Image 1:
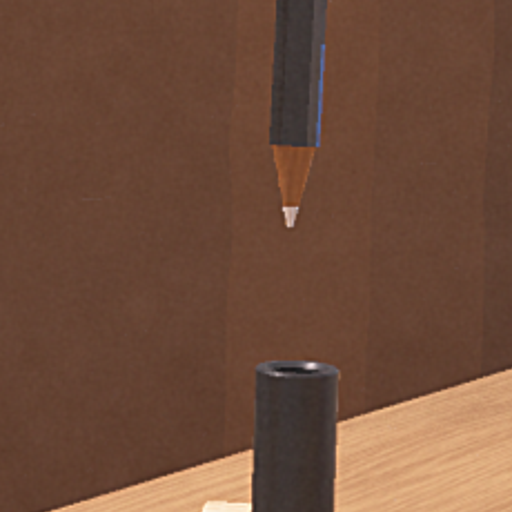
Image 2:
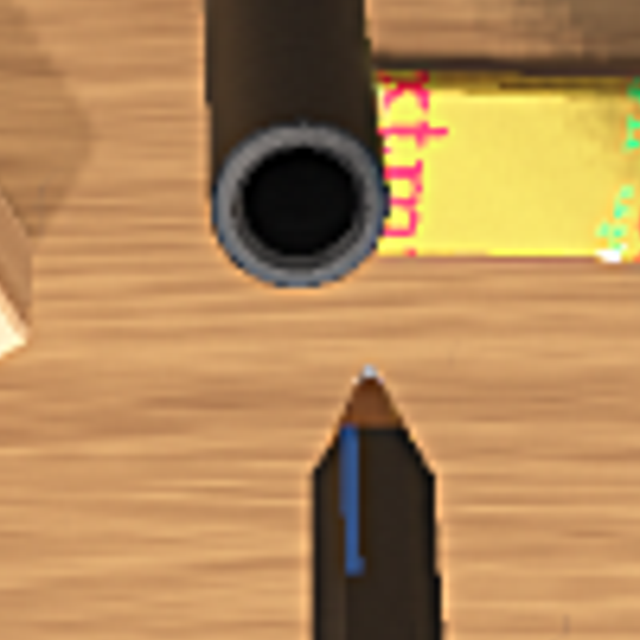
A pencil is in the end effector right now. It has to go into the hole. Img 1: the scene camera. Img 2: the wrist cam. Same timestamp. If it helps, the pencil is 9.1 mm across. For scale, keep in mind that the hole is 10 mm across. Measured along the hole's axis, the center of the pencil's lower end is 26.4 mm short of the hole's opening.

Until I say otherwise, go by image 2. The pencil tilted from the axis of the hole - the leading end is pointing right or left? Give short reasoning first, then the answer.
Leading end at [368, 368]
20 mm back along its center line: [373, 512]
If it were straight, that would be at [384, 512]
The difference has a component of 11.1 px left
At about 13.75 px/mm, that's 11.1 / 13.75 = 0.8 mm
Its rear end leans asin(0.8 / 20) = 2° that way, so its leading end points right
Final answer: Right
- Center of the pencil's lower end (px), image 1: [289, 227]
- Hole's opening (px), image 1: [297, 367]
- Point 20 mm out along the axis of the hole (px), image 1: [300, 260]
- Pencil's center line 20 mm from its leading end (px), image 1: [295, 117]
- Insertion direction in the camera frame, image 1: [-0.03, 1.00, 0.07]
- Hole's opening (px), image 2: [300, 208]
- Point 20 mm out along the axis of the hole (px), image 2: [310, 328]
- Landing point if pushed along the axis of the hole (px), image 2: [350, 207]
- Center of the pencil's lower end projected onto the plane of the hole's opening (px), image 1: [285, 370]

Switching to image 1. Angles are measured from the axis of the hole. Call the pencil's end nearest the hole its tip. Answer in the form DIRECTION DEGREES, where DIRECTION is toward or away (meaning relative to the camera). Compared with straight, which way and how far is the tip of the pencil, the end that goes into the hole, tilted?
toward 2

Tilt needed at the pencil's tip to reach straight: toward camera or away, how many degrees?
Away, 2°
